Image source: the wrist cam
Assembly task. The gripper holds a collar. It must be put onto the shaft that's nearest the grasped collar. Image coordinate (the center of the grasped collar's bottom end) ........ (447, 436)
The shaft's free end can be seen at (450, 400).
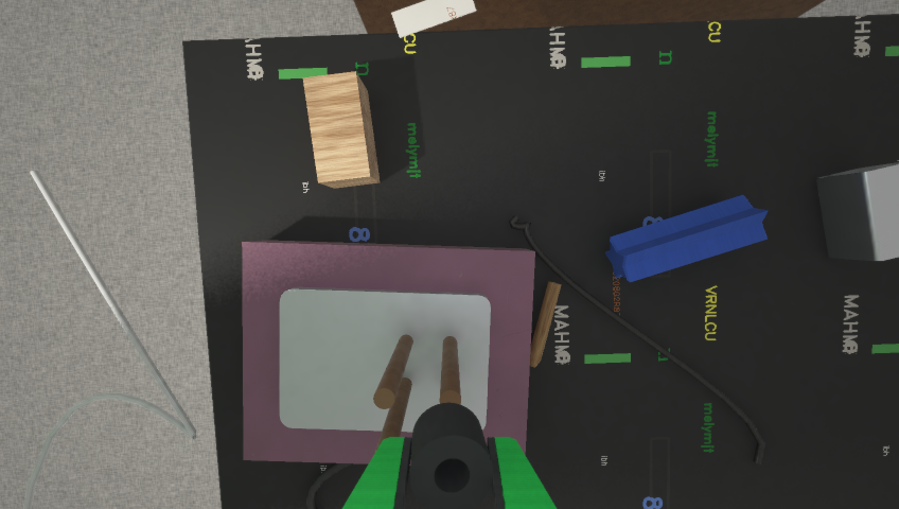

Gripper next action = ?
Swing the collar's back end 4° to the left, pivoting on its leading end. Shift the collar 1.0 mm to the right and 1.4 mm toward the viewer. Then push it straight on.
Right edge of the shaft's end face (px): (461, 400)
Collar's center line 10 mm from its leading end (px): (449, 456)
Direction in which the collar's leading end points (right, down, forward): [-0.07, -0.07, 1.00]
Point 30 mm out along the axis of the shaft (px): (450, 450)
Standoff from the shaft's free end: 20.3 mm
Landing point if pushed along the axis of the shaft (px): (447, 404)
